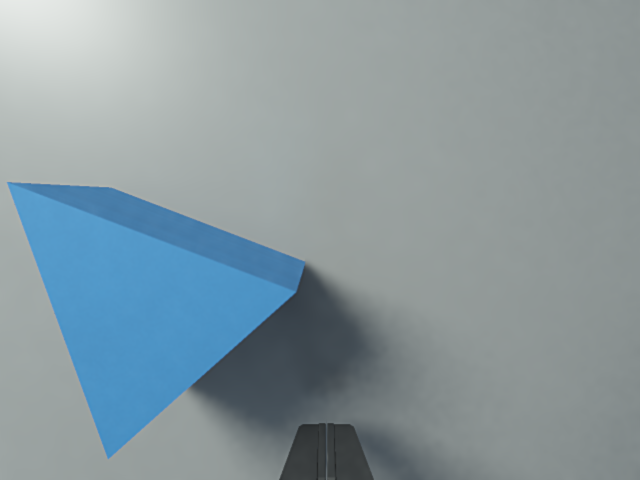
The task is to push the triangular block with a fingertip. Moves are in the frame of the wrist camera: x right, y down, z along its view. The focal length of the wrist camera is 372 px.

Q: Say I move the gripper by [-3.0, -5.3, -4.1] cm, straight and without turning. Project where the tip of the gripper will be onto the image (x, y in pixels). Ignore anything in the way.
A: [97, 184]

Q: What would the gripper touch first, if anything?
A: The triangular block

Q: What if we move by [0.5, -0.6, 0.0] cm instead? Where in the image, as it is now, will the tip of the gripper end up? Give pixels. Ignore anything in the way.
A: [347, 405]

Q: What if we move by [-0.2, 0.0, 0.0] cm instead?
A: [318, 430]

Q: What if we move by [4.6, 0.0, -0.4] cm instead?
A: [526, 438]
